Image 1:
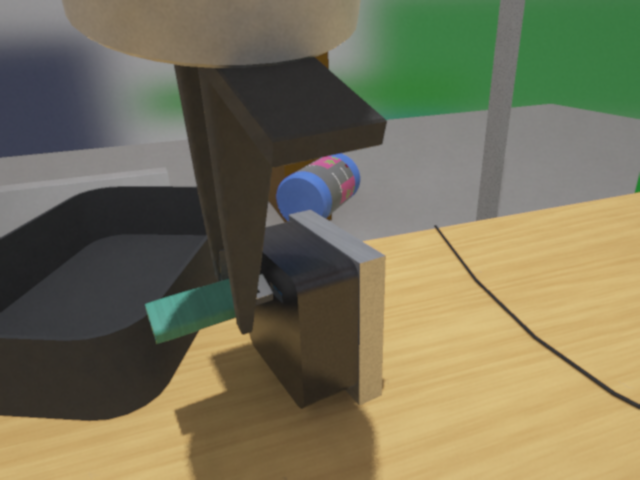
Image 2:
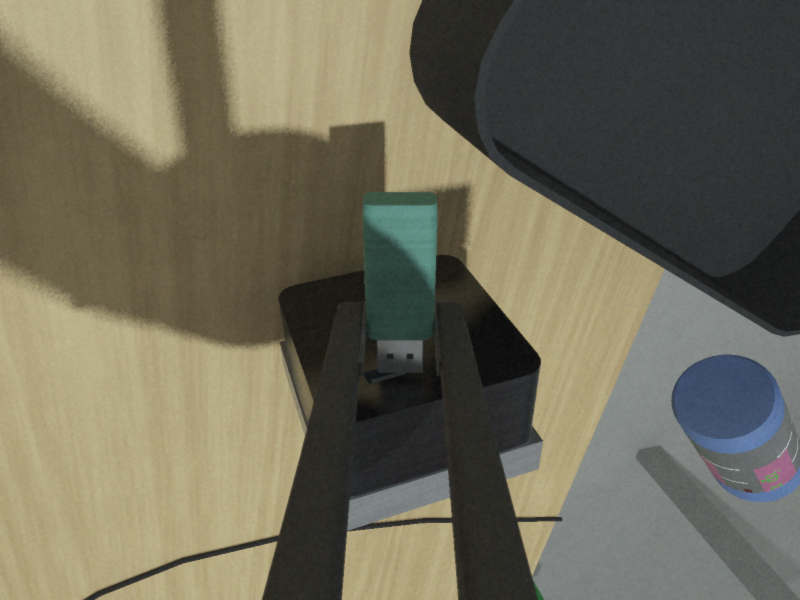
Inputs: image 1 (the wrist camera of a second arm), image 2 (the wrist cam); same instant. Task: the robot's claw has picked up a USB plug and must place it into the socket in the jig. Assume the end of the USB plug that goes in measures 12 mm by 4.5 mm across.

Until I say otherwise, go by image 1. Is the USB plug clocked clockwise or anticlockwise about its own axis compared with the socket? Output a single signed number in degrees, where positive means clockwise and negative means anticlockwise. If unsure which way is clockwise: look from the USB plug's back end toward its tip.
20
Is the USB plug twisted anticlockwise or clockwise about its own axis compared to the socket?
clockwise
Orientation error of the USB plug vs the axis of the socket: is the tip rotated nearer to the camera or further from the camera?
nearer
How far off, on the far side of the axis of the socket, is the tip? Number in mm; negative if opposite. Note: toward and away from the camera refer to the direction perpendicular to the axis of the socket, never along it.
1.7
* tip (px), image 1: [267, 286]
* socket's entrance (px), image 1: [275, 292]
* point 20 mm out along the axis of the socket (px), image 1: [231, 305]
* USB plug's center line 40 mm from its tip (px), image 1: [174, 316]
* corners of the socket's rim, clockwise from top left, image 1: [269, 281], [281, 293], [282, 303], [270, 290]
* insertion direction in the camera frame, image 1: [0.87, -0.23, 0.44]
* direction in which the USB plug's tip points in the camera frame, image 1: [0.88, -0.25, 0.39]
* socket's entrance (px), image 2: [387, 372]
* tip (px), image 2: [399, 367]
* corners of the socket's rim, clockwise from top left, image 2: [362, 372], [405, 361], [411, 372], [368, 384]
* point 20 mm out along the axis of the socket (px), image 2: [384, 314]
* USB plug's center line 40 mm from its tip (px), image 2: [399, 235]
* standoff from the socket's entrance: 2.2 mm
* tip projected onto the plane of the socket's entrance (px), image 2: [400, 374]
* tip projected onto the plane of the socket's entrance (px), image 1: [272, 285]
